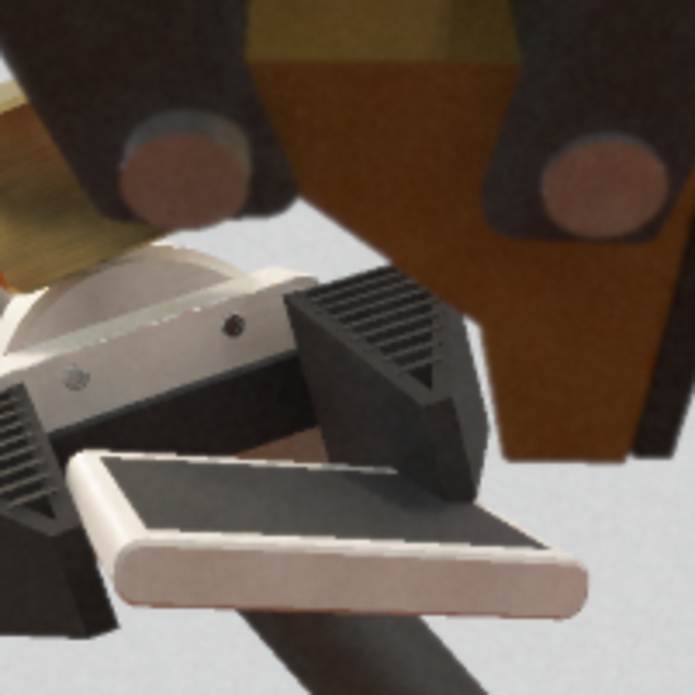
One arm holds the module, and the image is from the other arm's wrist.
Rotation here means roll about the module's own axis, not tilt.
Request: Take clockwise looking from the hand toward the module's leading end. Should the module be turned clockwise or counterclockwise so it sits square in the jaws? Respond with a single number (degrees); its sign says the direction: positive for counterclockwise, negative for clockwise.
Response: -23
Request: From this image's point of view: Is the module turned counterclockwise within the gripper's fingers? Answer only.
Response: no
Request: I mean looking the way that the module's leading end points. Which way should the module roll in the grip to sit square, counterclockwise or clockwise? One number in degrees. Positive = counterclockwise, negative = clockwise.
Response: -23
